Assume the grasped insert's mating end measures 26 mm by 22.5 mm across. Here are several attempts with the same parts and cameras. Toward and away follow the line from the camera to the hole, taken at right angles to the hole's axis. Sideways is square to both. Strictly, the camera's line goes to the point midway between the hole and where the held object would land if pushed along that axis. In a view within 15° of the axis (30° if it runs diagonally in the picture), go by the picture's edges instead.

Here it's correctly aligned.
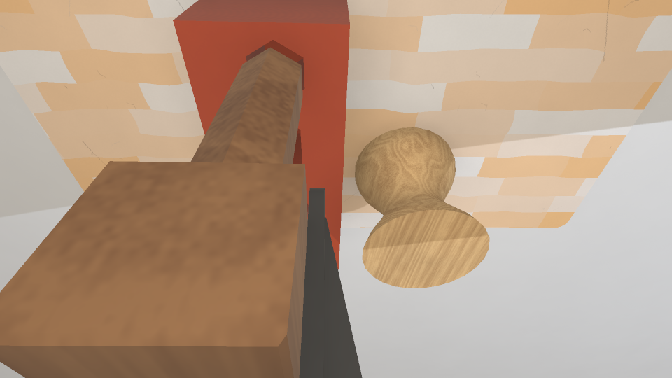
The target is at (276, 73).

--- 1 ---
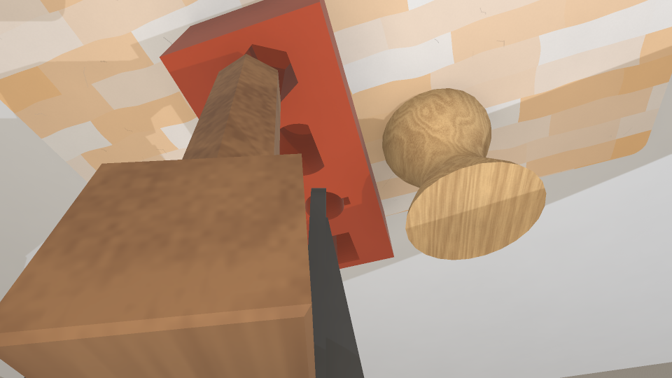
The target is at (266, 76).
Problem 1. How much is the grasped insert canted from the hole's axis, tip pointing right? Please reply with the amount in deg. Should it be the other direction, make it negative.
-3.1

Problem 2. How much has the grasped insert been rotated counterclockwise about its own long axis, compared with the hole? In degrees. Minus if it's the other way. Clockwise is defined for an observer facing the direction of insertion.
-17.5

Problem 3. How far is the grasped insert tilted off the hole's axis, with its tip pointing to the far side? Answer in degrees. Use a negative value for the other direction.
2.8

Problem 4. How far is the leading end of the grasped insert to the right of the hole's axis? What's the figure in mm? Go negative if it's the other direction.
-4.5
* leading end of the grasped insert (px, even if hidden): (251, 85)
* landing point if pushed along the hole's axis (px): (253, 80)

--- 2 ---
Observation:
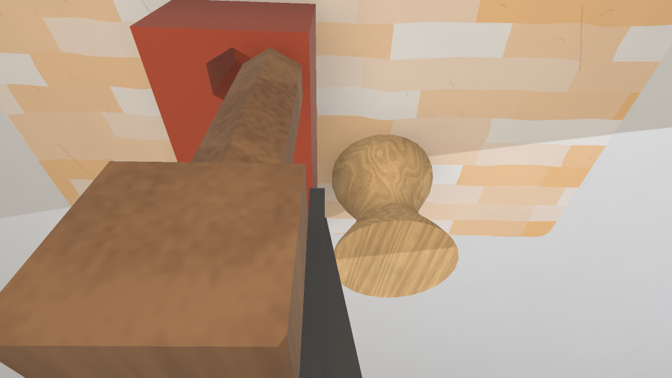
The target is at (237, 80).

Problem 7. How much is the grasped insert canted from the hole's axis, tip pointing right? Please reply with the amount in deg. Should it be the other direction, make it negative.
-0.8

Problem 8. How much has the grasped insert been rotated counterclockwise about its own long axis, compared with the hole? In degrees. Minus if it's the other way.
0.4

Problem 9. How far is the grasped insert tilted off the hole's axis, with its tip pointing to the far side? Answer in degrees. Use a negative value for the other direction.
0.5

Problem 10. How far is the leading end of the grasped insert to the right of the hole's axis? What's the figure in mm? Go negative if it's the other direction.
12.6
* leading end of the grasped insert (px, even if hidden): (274, 79)
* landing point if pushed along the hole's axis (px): (275, 76)

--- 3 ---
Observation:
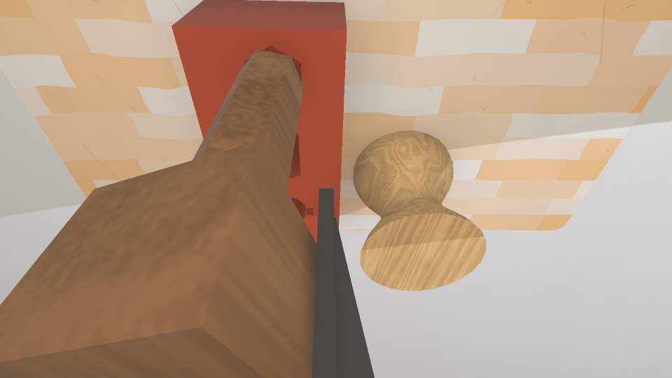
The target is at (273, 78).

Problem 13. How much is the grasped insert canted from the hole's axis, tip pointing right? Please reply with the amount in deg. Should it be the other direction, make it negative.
-0.1

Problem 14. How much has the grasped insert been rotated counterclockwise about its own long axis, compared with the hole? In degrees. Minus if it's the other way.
19.2

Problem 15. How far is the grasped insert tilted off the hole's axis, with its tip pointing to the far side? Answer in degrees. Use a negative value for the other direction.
0.0

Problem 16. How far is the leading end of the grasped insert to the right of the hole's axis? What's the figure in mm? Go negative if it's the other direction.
-0.7
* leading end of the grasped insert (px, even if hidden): (271, 79)
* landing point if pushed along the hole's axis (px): (273, 73)

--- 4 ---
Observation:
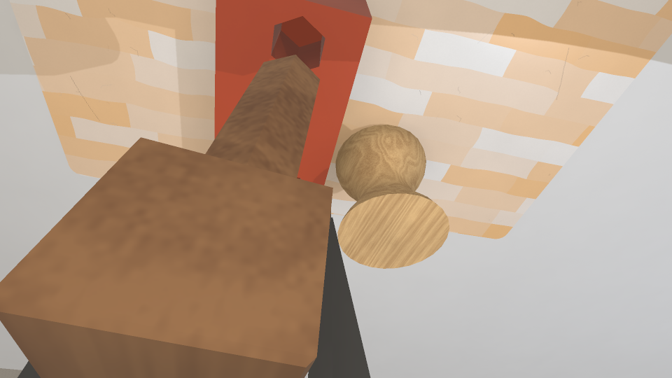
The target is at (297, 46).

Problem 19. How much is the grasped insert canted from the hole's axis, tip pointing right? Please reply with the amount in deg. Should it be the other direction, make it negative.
3.7

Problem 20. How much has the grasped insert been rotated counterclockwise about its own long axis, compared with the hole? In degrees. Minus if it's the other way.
-2.7
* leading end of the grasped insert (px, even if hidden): (289, 85)
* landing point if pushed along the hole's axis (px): (295, 59)

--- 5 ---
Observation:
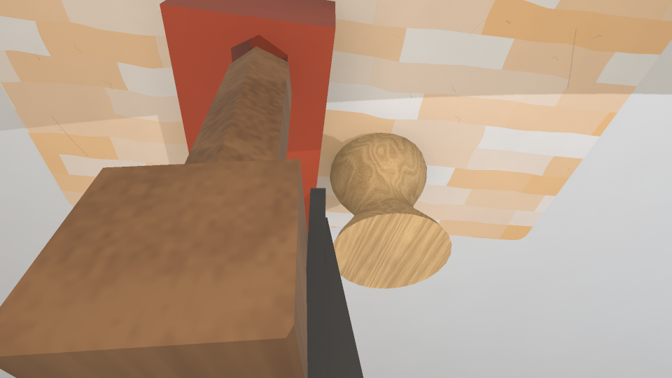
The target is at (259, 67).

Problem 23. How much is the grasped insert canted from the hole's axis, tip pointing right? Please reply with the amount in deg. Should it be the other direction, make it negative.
-2.9

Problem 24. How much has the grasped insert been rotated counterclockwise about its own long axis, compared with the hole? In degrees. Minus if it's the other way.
8.1

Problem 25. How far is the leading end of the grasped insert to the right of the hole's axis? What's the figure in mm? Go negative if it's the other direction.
2.4
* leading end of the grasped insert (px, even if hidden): (262, 78)
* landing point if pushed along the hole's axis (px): (266, 68)

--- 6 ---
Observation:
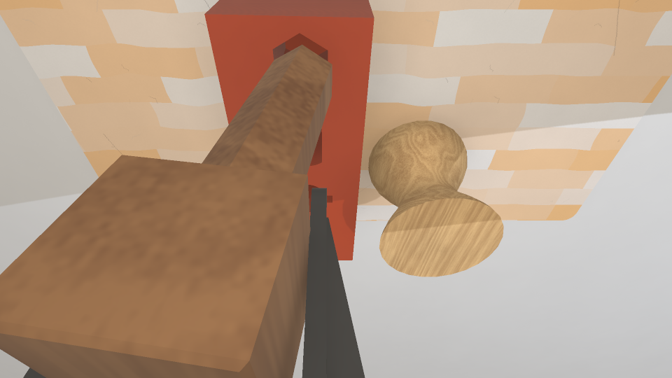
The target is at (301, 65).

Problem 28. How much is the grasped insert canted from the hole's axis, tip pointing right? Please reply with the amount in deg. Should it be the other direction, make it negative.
7.8

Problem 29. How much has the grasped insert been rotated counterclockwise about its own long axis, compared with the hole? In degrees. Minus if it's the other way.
0.0

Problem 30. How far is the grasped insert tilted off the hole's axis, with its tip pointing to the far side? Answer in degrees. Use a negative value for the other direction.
-2.9

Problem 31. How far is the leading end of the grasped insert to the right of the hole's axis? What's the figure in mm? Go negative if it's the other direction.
2.1
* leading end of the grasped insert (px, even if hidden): (304, 77)
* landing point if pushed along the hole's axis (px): (306, 63)
